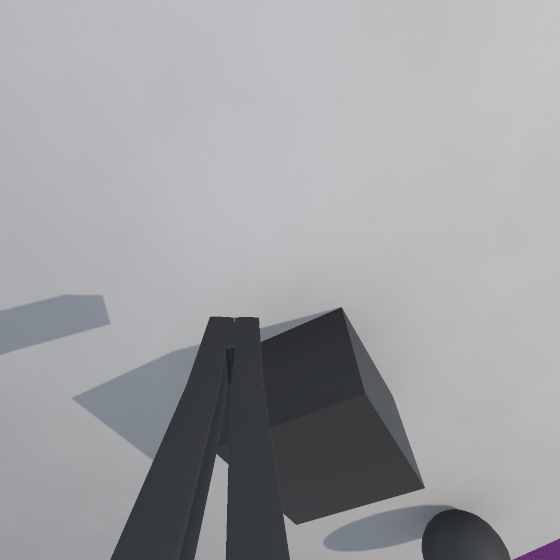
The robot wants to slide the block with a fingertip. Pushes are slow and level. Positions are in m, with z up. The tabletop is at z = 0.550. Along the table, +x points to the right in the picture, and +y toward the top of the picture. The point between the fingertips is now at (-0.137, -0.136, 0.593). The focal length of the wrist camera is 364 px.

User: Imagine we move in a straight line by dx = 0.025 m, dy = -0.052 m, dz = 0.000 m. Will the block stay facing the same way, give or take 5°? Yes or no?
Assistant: Yes

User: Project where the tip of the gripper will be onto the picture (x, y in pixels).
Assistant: (303, 431)
